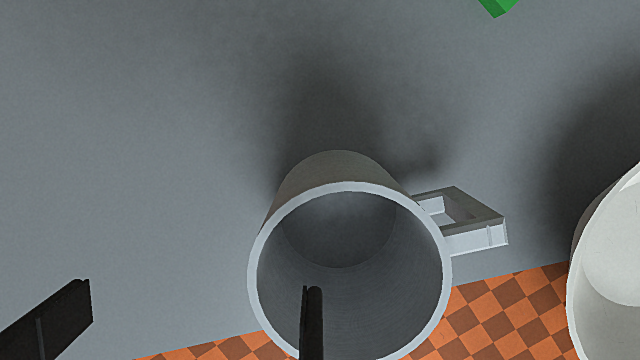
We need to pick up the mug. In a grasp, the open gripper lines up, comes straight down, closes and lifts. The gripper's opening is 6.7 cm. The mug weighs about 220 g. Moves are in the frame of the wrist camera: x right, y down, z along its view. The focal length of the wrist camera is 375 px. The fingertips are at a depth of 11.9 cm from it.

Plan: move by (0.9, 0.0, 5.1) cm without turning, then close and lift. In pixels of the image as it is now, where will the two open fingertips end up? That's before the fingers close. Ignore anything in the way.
(180, 264) and (327, 268)

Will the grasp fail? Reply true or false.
false

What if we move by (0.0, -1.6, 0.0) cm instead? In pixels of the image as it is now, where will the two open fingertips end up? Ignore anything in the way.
(91, 249) and (302, 255)

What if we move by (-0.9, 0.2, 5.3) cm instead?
(143, 267) and (289, 271)
